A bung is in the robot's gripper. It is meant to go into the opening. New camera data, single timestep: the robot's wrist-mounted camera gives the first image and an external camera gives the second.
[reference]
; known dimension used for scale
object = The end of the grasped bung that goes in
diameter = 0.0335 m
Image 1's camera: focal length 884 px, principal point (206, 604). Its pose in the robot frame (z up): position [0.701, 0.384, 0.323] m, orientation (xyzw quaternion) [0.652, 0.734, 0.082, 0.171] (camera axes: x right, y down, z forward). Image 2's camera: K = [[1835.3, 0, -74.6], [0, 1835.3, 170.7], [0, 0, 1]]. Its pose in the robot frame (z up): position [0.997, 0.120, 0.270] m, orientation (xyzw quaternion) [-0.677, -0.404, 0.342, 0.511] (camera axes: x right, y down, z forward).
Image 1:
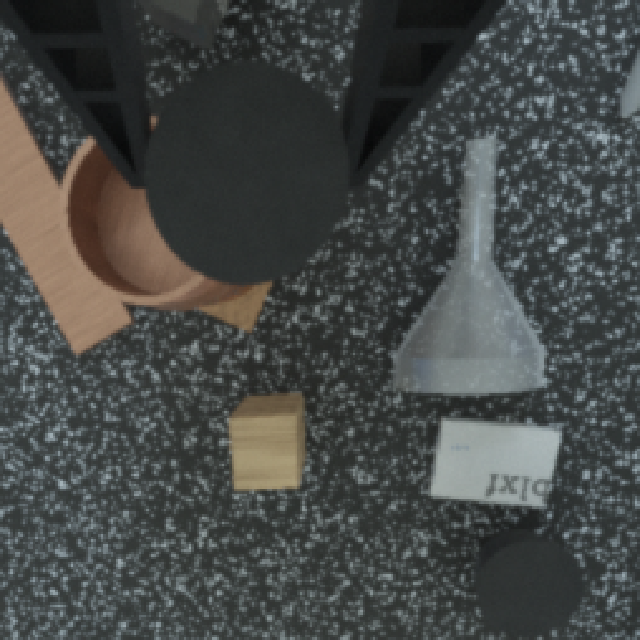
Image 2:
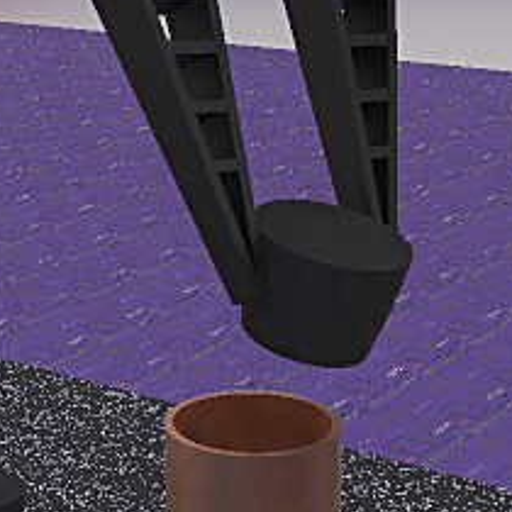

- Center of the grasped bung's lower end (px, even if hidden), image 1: (245, 159)
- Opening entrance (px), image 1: (143, 213)
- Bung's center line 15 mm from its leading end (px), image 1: (245, 170)
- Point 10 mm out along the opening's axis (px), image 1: (133, 210)
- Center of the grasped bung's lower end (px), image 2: (304, 335)
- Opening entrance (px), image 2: (251, 421)
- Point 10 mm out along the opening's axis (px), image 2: (251, 378)
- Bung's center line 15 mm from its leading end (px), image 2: (321, 276)
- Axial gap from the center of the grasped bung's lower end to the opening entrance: 12.0 mm
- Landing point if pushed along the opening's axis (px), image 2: (304, 385)
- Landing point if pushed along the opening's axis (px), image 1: (251, 166)

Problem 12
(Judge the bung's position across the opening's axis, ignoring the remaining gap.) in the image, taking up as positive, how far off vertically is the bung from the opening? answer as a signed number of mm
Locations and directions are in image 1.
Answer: +8.9 mm

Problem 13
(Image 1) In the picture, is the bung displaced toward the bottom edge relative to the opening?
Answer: No

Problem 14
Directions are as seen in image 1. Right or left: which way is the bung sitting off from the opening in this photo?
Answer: right

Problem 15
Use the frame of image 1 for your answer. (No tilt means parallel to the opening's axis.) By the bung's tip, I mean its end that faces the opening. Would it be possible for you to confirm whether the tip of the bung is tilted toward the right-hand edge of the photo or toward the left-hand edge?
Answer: It is tilted toward the left-hand edge.

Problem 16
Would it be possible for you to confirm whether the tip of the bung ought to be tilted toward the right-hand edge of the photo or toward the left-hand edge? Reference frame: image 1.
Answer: It ought to be tilted toward the right-hand edge.

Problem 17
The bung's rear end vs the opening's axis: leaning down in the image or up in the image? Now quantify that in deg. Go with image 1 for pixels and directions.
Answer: 14° down

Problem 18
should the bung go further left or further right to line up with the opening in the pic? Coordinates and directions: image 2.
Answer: further left

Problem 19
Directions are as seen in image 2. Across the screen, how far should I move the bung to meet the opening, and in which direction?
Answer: 11.5 mm to the left
